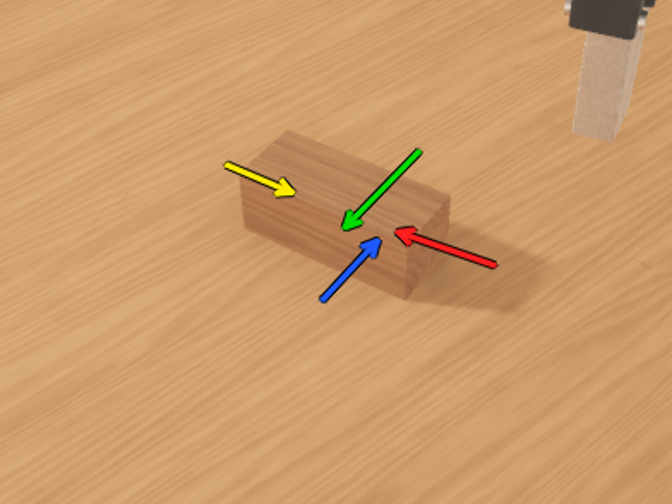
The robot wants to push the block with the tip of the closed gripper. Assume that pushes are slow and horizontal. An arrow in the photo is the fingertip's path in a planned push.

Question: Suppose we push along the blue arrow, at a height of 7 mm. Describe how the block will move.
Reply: It slides, and turns counterclockwise by about 35° (seen from above).
